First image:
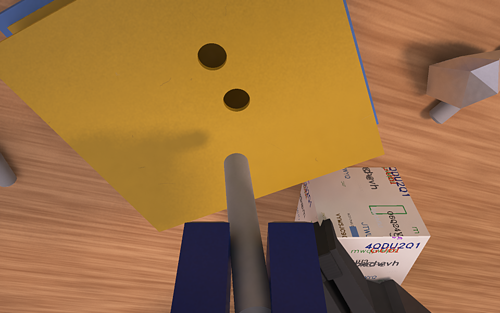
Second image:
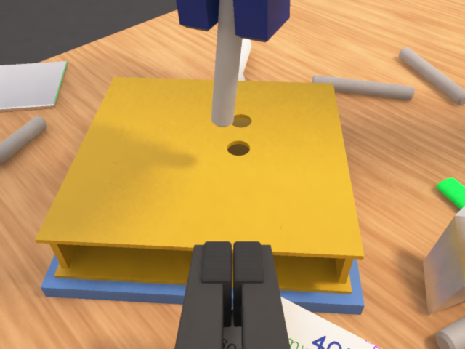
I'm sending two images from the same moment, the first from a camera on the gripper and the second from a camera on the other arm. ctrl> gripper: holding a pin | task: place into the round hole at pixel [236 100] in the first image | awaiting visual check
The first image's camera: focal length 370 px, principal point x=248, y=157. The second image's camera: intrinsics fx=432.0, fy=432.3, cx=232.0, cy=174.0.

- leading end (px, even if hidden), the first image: x=235, y=161
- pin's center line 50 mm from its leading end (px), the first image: x=249, y=269
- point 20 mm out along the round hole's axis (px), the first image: x=238, y=131
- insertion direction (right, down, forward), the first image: [-0.05, -0.66, 0.75]
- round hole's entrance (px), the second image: x=238, y=148
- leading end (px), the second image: x=221, y=122
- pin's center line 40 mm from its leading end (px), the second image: x=230, y=24
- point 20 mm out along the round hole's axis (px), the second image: x=238, y=112
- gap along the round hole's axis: 22.4 mm
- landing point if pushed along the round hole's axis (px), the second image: x=223, y=163
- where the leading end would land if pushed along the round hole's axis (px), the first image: x=234, y=125
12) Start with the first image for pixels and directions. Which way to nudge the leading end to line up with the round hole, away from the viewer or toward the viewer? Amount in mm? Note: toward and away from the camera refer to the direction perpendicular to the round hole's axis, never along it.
toward, 12.2 mm
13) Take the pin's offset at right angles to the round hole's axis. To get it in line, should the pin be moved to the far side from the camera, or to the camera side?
To the camera side, 12.2 mm.
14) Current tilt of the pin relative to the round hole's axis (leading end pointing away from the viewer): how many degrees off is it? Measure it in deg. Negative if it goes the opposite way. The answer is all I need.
8
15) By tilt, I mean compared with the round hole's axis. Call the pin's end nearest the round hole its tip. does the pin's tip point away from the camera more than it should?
yes
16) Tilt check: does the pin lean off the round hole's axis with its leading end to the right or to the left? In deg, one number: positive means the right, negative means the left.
-3
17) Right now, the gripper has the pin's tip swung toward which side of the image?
Left
